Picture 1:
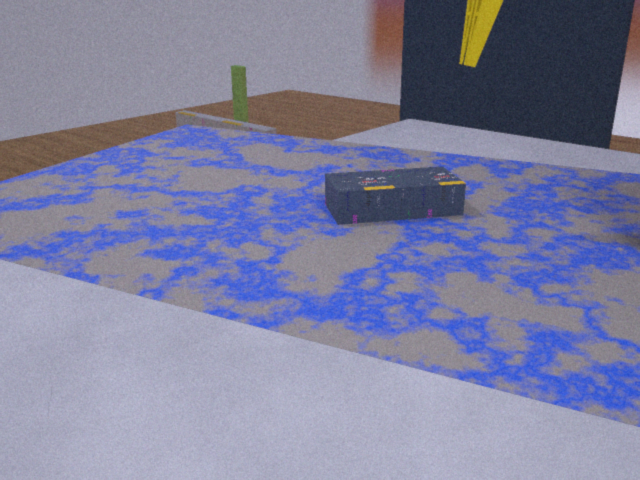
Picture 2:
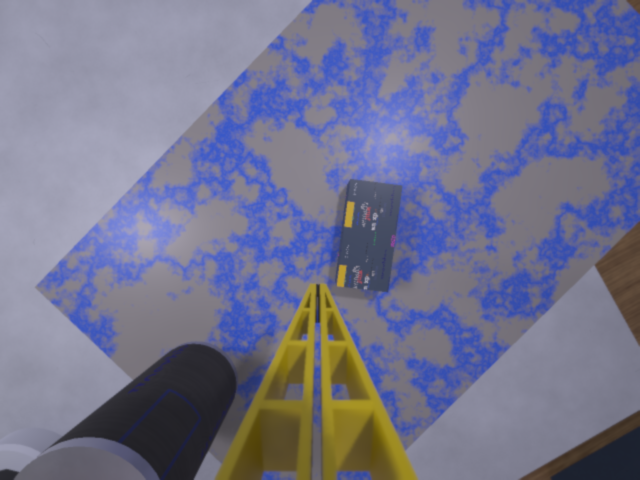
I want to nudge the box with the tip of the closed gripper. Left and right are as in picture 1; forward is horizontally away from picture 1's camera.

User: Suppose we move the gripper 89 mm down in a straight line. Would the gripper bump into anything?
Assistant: No.
